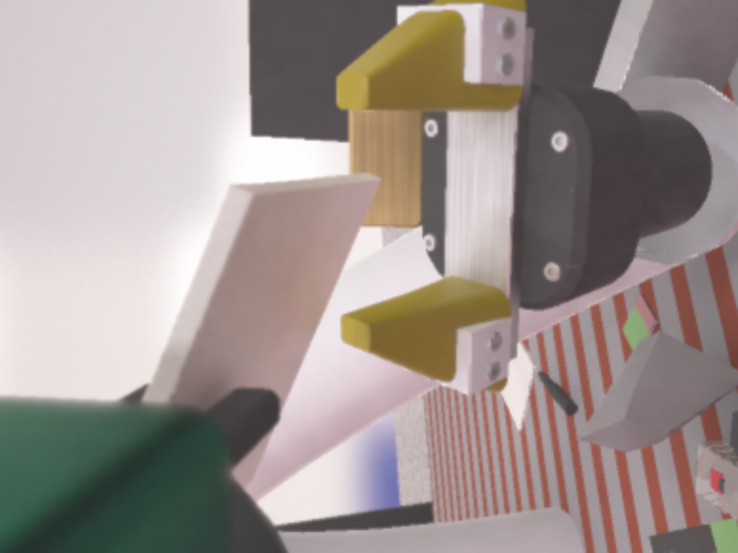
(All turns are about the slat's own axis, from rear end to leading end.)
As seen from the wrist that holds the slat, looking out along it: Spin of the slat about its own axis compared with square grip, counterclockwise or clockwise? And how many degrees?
clockwise, 22 degrees

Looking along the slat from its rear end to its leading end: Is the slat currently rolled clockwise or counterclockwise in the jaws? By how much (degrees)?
clockwise, 22 degrees

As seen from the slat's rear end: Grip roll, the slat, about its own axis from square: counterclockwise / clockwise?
clockwise

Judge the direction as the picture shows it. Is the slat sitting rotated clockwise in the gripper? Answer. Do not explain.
yes
